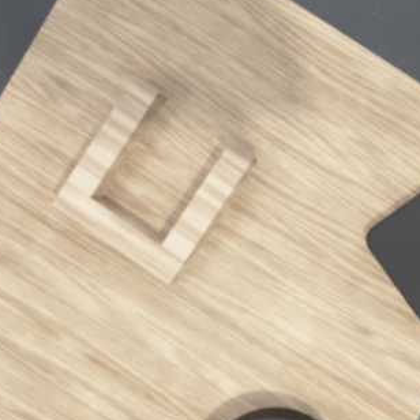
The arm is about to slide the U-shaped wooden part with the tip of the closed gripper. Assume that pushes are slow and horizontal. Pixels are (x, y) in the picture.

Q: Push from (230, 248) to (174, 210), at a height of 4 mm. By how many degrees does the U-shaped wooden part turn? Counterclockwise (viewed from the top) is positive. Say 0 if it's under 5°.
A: 0
